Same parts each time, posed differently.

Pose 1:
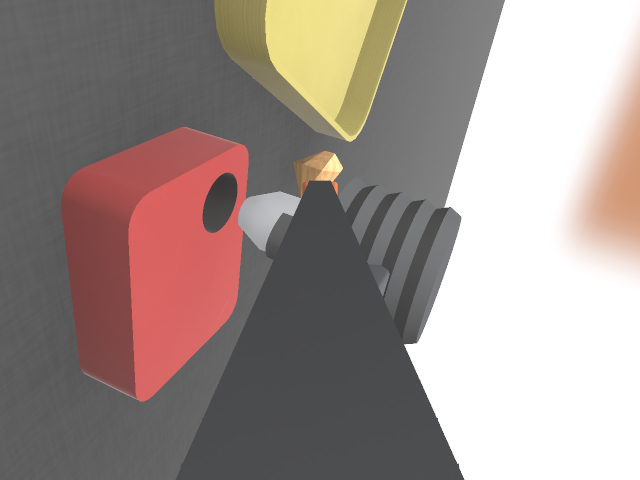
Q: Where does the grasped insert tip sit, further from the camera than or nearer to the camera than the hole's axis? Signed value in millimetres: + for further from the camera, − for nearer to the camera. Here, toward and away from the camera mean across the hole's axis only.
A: 0.0
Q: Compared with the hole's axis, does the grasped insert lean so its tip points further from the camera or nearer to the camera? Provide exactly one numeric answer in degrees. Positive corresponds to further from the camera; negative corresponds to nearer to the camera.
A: 0
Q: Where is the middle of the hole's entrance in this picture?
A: (220,203)
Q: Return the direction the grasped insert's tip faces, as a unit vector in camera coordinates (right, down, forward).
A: [-0.91, -0.32, 0.28]

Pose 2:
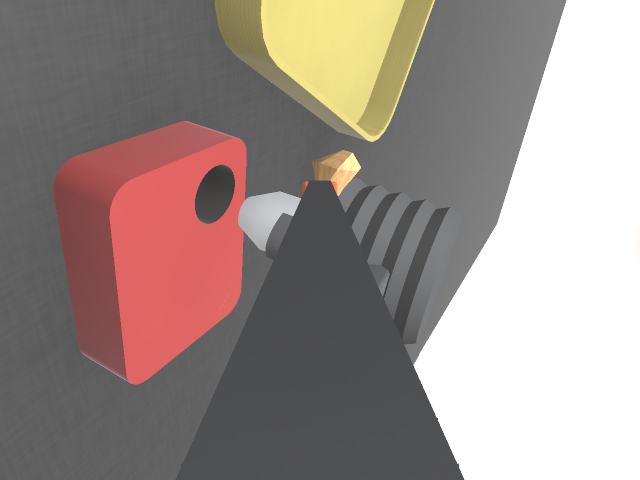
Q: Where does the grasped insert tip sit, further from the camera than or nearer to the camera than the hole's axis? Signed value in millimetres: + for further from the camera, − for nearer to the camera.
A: -1.3
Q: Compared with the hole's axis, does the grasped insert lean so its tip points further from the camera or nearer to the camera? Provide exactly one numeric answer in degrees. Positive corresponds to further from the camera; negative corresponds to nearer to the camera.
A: -6
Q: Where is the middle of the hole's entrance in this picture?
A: (215,194)
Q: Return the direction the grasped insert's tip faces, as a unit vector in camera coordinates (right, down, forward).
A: [-0.91, -0.32, 0.28]

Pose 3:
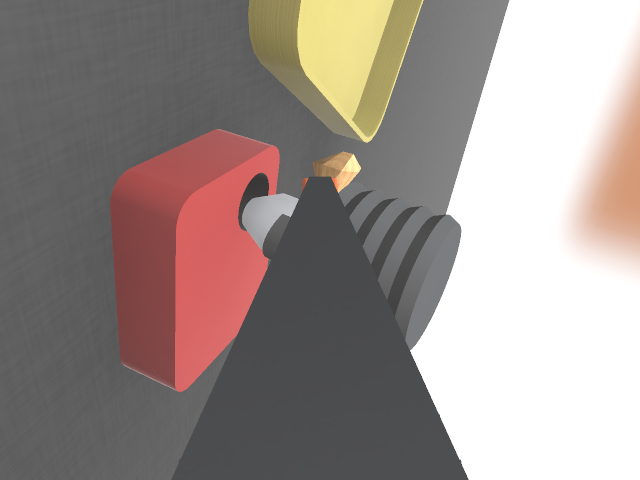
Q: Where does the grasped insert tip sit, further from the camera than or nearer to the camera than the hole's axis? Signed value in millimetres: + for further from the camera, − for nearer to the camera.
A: -5.2
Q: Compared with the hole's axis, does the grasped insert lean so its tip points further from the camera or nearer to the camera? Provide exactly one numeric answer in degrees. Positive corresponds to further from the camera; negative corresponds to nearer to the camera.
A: 6
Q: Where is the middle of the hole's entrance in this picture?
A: (254,202)
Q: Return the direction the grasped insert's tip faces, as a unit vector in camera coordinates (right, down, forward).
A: [-0.86, -0.35, 0.38]

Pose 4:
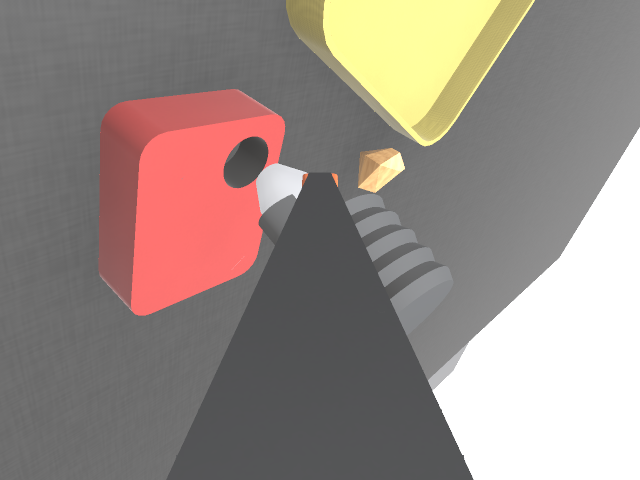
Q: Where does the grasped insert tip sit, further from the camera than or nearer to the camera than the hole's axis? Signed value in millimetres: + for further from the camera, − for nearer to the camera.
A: -9.4
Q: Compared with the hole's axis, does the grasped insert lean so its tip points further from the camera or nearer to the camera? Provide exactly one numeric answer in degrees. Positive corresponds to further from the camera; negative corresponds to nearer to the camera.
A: -5
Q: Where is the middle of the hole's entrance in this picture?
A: (246,162)
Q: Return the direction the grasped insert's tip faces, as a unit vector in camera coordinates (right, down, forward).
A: [-0.61, -0.70, 0.37]

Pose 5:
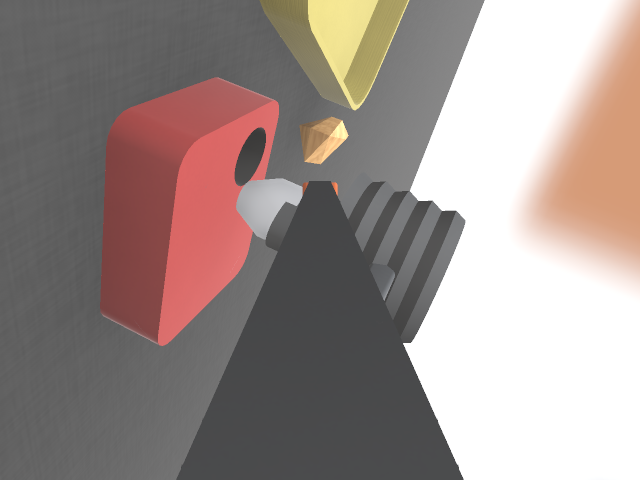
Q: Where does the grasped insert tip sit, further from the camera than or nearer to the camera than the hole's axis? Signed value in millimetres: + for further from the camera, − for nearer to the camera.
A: -8.1
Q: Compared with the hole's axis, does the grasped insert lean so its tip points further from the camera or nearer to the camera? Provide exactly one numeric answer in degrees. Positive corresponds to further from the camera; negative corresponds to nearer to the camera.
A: 0
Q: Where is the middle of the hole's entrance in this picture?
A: (250,157)
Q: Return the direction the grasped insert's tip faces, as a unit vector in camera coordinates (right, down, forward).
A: [-0.90, -0.40, 0.18]

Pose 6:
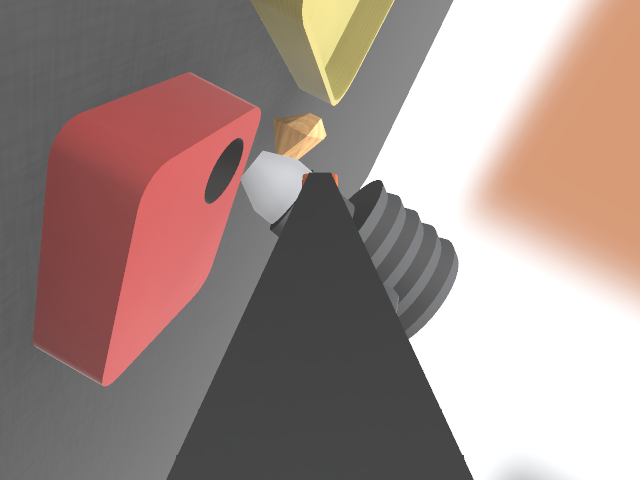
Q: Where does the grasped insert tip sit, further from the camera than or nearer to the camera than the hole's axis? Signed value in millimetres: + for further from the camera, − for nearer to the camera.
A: 3.1
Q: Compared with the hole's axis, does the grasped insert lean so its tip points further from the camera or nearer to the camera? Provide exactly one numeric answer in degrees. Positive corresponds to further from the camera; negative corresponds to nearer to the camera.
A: -16
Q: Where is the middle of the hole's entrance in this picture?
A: (224,171)
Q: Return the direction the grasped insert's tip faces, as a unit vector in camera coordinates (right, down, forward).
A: [-0.76, -0.62, -0.20]

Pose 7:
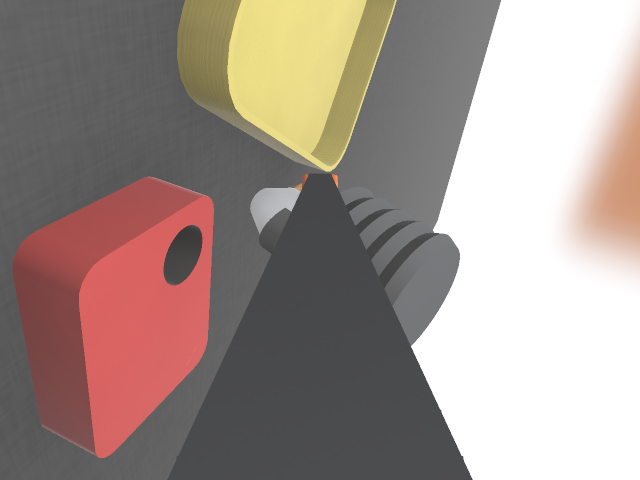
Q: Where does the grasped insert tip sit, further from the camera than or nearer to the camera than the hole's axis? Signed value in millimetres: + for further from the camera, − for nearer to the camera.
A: 7.9
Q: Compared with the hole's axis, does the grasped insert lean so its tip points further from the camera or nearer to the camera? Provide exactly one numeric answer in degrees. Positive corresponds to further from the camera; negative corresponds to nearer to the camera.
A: 13
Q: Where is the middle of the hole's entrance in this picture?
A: (183,255)
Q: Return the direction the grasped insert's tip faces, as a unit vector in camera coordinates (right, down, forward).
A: [-0.73, -0.48, 0.49]

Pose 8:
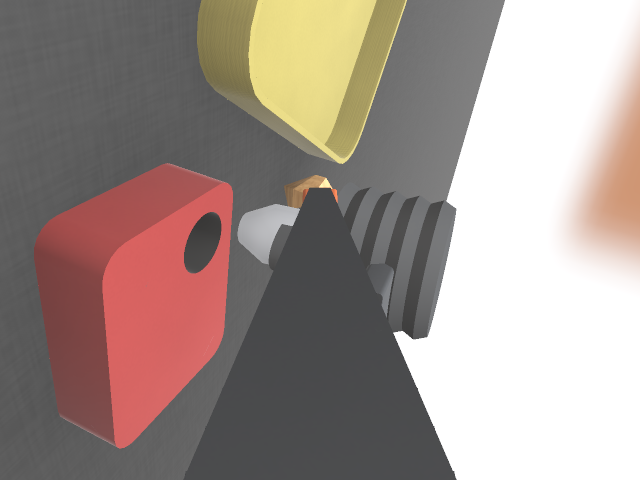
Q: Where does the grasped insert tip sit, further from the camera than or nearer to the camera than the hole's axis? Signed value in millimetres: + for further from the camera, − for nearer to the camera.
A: 5.5
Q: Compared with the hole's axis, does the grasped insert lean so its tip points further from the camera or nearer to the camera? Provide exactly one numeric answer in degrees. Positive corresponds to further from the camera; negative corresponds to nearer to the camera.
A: 0
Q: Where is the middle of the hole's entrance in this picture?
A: (203,242)
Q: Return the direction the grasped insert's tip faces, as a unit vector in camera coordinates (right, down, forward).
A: [-0.94, -0.21, 0.26]
